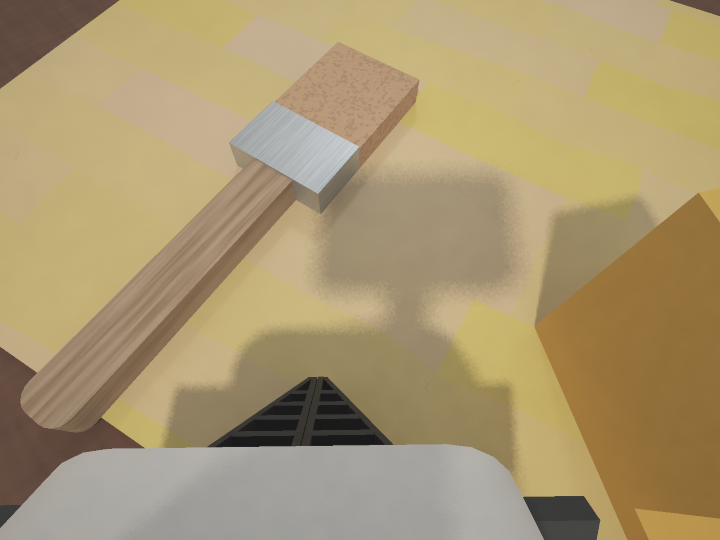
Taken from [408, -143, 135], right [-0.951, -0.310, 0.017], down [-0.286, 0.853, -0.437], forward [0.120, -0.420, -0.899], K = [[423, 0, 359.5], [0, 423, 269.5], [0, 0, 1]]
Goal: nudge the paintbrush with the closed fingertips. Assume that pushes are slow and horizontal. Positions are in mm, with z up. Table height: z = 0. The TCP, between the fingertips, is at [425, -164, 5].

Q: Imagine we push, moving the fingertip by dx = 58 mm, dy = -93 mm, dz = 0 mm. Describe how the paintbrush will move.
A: It slides along with almost no turn.

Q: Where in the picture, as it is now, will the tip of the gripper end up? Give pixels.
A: [264, 120]

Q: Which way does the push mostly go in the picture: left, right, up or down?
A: up

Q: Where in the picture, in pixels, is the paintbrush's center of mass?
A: [273, 180]

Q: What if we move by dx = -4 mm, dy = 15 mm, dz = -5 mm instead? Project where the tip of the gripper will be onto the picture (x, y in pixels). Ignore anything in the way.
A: [313, 440]

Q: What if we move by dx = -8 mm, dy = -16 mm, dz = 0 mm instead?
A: [360, 344]

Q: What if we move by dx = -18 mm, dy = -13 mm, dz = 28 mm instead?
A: [394, 333]
